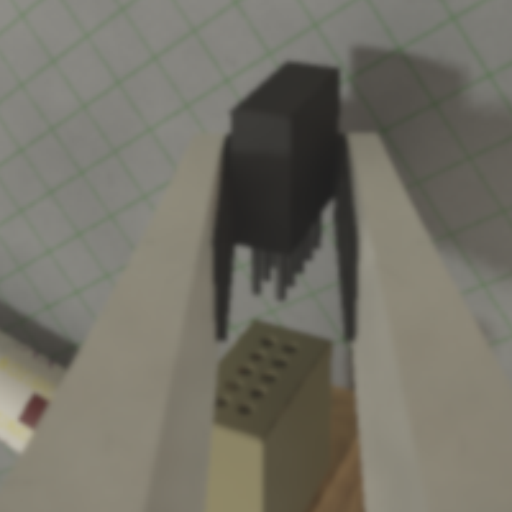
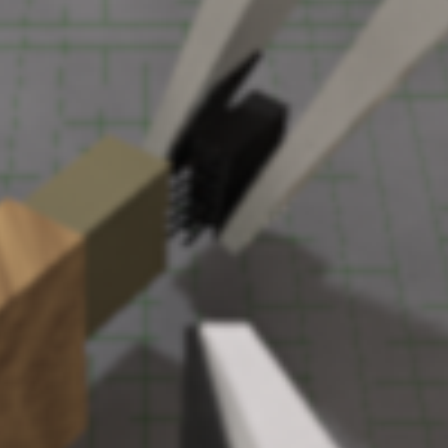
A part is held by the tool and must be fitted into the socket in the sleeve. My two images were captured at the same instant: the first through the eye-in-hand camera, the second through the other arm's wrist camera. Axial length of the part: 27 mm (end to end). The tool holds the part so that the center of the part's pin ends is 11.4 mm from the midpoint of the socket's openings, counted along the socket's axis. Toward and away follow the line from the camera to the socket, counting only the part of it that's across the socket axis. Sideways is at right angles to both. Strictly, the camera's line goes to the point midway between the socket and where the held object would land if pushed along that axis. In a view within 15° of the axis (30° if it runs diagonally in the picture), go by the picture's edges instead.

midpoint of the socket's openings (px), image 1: (257, 373)
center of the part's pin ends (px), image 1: (288, 269)
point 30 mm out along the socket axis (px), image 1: (254, 176)
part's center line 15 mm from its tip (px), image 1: (288, 172)
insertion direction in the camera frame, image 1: [0.00, 0.92, 0.40]
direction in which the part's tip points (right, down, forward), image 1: [0.00, 0.92, 0.40]
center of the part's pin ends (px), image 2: (179, 210)
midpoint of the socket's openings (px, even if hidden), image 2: (139, 202)
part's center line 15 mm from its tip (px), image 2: (228, 168)
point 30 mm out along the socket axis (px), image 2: (241, 117)
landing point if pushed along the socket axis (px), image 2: (140, 244)
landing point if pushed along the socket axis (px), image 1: (287, 336)
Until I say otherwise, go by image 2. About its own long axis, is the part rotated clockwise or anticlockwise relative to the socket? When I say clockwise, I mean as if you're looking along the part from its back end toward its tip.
anticlockwise
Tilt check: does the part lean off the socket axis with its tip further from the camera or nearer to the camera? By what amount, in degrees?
0°
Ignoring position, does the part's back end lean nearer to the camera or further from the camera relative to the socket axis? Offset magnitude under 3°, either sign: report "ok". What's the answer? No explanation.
ok
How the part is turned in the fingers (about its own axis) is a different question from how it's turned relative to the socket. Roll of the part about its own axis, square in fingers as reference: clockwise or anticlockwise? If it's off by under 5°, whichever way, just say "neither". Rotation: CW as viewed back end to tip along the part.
clockwise
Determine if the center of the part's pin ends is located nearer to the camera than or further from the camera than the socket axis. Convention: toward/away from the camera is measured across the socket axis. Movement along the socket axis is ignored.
further
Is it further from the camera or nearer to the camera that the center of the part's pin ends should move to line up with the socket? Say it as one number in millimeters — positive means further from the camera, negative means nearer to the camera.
-7.3
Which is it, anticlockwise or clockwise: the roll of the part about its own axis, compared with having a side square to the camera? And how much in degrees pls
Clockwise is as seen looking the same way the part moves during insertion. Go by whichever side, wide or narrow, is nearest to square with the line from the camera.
31° clockwise
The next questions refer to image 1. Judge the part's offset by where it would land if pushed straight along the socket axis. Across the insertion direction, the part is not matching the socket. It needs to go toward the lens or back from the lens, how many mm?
Toward the lens, 8.1 mm.
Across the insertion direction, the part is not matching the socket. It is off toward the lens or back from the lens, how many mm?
Back from the lens, 8.1 mm.
